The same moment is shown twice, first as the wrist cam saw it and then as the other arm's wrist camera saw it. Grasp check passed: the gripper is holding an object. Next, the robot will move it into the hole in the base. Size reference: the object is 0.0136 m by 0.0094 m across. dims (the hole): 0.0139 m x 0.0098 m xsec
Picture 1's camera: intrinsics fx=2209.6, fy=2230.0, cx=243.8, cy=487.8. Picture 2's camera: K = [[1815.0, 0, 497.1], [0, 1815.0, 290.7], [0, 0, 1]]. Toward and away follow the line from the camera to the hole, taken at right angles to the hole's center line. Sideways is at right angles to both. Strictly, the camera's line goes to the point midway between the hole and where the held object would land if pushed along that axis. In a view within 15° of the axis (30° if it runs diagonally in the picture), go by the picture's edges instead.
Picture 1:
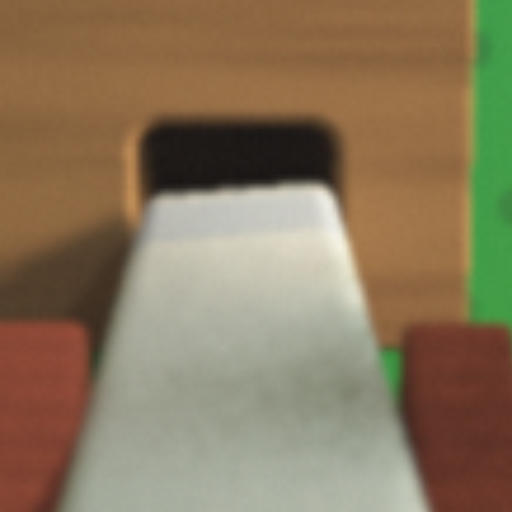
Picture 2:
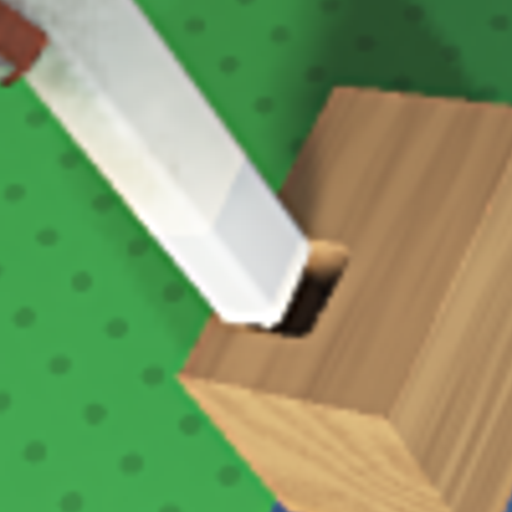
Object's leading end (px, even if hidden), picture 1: (240, 257)
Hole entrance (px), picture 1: (235, 195)
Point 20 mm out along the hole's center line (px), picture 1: (234, 225)
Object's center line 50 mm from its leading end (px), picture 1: (243, 430)
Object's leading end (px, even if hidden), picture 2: (268, 283)
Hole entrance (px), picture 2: (297, 287)
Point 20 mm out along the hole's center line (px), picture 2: (235, 196)
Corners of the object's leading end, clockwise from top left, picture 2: (260, 244), (310, 247), (277, 323), (226, 319)
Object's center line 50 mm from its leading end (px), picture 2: (73, 30)
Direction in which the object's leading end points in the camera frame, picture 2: [0.35, 0.57, 0.75]
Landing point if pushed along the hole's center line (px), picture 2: (270, 284)
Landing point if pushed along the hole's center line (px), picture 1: (240, 257)
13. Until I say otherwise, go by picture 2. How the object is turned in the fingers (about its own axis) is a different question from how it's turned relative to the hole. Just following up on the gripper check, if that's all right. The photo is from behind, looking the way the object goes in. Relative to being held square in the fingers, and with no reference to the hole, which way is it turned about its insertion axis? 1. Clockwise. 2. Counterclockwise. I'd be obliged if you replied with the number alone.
2
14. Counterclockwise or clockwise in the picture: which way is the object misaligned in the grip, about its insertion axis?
counterclockwise
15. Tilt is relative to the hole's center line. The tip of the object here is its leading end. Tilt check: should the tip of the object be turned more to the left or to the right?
left
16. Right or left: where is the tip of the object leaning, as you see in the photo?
right
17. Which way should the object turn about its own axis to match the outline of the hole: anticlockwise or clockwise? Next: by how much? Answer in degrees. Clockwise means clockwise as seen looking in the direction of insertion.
Clockwise, 4 degrees
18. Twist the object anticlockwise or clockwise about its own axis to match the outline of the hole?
Clockwise
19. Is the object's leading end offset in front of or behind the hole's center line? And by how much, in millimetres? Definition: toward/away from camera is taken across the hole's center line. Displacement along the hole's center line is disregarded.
Behind, 3.3 mm
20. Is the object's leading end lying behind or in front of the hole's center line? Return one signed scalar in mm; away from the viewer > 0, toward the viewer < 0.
3.3
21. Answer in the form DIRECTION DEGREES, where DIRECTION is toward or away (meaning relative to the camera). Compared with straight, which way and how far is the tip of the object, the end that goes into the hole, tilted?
toward 2
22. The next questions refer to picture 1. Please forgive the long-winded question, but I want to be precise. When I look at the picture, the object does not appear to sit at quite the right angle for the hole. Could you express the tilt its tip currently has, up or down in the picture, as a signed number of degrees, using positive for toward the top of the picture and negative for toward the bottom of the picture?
+3°
